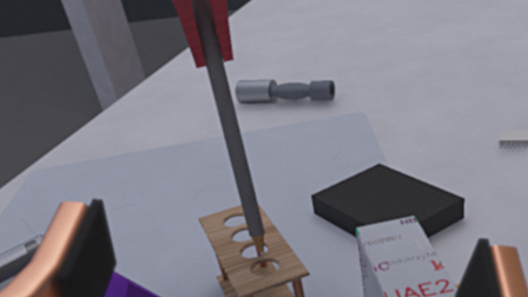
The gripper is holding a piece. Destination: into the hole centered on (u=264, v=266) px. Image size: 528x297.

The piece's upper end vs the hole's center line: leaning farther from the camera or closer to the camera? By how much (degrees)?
farther, 15°
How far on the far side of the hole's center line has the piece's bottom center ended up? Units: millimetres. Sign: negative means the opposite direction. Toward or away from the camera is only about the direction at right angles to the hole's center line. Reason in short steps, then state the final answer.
Bottom at (262, 256), hole at (264, 266)
Gap along the axis ≈ 0.2 mm
Pushed straight in, it lands at (262, 257)
Its miss has a component of 9.7 px farther from the camera
Scale that way ≈ 1.09 px/mm
Offset = 9.7 / 1.09 = 8.9 mm
Answer: +8.9
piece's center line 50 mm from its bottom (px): (237, 155)
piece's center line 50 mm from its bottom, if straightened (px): (239, 162)
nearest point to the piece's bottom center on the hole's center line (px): (264, 266)
